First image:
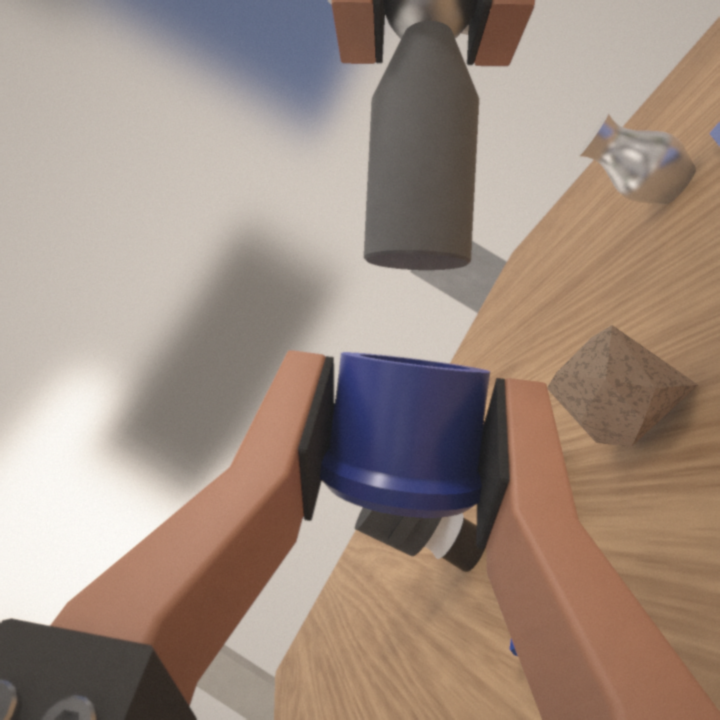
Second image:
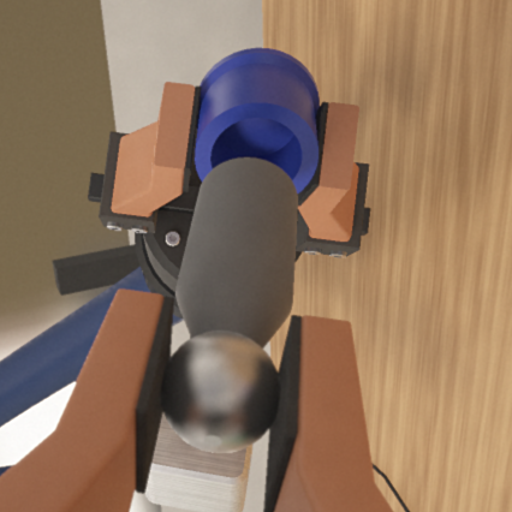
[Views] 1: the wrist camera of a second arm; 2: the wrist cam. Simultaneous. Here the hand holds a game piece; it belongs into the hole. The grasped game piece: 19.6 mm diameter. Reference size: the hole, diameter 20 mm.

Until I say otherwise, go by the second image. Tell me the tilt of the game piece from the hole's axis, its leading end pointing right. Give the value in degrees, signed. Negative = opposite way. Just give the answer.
3.9

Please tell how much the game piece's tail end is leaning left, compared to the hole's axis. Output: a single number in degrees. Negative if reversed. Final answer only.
3.9

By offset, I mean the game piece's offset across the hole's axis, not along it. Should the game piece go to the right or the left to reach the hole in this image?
The right

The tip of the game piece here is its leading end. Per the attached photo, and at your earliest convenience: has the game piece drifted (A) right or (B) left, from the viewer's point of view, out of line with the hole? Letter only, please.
B

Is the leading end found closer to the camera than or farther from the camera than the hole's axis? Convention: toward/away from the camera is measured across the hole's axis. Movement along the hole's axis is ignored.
closer

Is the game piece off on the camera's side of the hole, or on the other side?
the camera's side

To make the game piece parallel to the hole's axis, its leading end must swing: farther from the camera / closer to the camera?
closer
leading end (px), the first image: (416, 262)
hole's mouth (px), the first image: (414, 361)
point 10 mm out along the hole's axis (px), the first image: (421, 306)
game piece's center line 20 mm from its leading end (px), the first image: (422, 153)
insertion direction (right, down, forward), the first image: [-0.12, 0.99, 0.04]
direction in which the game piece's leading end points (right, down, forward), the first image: [-0.05, 1.00, 0.01]
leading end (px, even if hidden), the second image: (247, 200)
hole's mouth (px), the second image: (255, 159)
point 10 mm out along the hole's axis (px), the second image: (255, 185)
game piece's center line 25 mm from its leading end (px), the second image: (235, 282)
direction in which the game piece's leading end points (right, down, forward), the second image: [0.17, -0.69, 0.70]
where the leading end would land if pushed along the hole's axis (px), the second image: (248, 150)
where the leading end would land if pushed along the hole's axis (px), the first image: (404, 359)

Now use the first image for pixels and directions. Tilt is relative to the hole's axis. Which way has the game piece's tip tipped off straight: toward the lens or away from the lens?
Toward the lens, by 1.7°.

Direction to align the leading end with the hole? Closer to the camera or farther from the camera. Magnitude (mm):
2.0 mm closer

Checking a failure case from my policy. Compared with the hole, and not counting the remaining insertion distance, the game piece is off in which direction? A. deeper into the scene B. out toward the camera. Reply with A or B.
A
